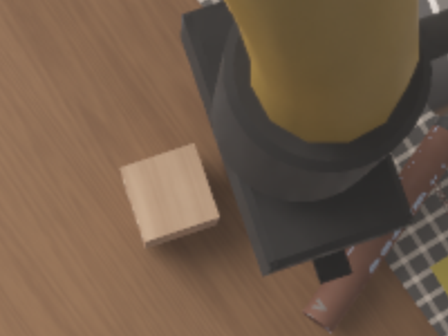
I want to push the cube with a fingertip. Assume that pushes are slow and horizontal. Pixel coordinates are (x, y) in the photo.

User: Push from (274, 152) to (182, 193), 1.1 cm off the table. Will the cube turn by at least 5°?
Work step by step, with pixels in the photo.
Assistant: In the photo, it goes mostly left.
The center of mass is at (169, 197).
The push's line passes through the center of mass.
Pushing left, through the center of mass, slides it with almost no turn.
Answer: No.
